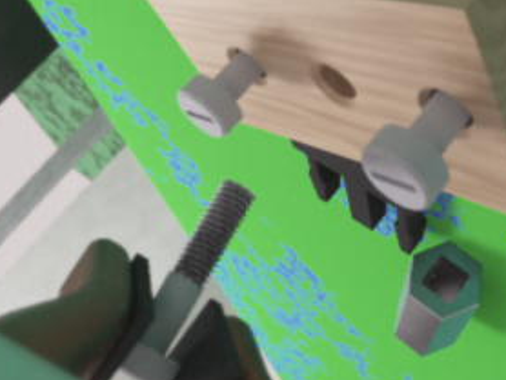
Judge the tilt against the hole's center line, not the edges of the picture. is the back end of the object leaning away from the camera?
yes

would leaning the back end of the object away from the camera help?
no

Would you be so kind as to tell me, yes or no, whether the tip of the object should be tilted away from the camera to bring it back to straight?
Yes

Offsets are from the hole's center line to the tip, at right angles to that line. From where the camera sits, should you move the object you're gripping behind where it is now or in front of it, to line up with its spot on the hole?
In front

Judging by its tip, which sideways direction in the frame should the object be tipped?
Right
